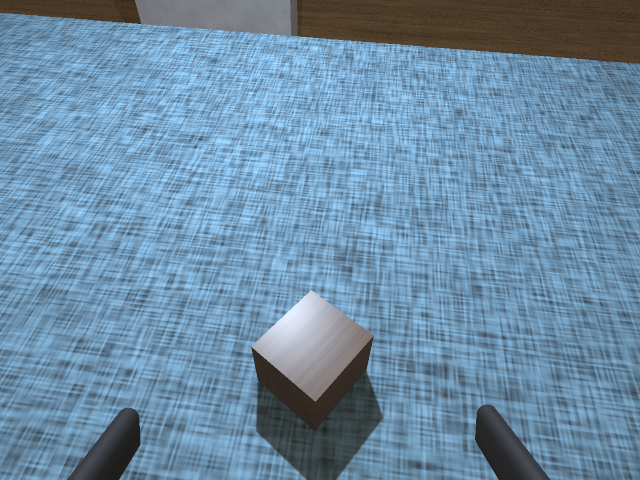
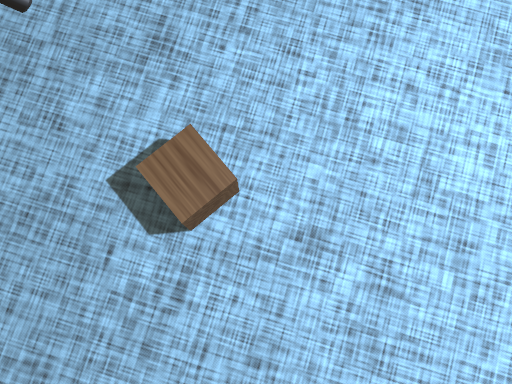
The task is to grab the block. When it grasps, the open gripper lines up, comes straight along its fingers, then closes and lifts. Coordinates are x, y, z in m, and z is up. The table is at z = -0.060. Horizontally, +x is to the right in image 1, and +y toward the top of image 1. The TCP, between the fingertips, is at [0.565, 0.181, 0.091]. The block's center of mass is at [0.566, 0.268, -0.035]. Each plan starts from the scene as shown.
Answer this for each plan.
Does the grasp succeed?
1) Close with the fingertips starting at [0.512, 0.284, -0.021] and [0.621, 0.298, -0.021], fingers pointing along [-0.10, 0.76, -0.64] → No.
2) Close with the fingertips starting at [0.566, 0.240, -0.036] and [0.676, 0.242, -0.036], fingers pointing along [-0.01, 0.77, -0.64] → No.
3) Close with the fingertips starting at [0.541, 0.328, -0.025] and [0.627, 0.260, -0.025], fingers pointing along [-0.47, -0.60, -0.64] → No.
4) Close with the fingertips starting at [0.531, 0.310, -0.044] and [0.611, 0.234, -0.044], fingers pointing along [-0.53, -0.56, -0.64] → Yes.
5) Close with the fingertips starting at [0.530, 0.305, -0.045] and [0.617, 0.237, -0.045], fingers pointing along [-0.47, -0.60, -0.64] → Yes.
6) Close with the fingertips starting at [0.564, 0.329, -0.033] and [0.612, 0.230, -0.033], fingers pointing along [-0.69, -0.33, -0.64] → No.
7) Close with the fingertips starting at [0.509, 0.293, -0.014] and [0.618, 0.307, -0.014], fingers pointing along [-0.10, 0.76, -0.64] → No.
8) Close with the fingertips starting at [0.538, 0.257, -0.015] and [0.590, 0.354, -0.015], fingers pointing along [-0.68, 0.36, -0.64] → No.
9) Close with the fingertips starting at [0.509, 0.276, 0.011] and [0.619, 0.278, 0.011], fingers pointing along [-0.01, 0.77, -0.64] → No.
